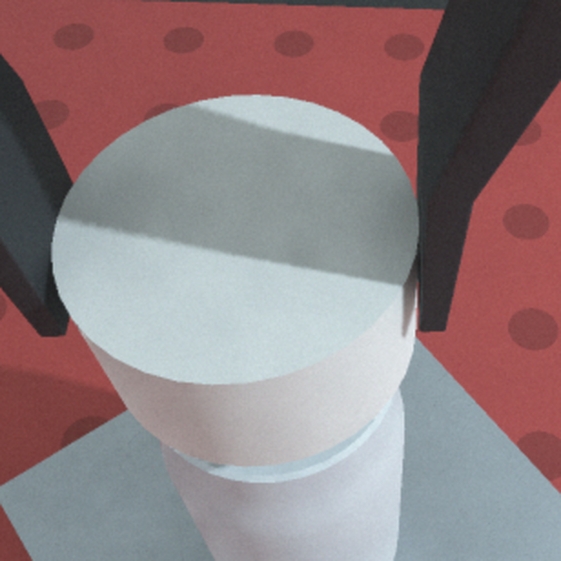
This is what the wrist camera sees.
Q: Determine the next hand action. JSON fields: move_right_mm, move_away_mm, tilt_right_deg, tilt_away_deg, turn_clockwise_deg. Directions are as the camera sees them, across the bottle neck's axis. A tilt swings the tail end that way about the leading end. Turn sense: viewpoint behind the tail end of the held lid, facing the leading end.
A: {"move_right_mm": 0.0, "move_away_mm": -0.1, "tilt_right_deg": 1, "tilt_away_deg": 0, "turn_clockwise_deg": 0}
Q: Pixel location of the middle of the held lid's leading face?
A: (263, 325)
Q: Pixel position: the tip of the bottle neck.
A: (270, 361)
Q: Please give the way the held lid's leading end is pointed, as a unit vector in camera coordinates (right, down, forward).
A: [0.01, 0.50, 0.87]
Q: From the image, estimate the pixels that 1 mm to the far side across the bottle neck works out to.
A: 4.5
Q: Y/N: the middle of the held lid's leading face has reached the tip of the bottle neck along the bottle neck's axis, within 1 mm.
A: no
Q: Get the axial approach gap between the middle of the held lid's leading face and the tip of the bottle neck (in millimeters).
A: 12.1
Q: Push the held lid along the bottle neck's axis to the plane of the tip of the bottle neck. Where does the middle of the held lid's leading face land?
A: (270, 360)
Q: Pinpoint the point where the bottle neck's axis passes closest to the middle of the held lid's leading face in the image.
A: (263, 326)
